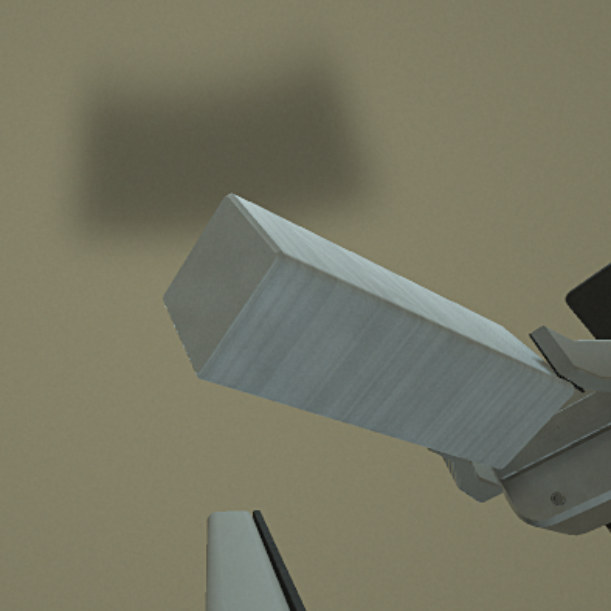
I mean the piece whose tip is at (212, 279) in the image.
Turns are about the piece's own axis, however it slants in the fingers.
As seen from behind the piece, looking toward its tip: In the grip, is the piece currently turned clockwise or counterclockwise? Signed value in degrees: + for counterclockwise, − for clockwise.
-15
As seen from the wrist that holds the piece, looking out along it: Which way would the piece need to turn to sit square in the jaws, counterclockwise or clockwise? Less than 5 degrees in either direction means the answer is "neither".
counterclockwise
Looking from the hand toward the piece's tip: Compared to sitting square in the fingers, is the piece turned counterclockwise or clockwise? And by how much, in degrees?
15 degrees clockwise
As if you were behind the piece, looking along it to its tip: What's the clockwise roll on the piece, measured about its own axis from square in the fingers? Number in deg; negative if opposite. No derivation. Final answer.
+15
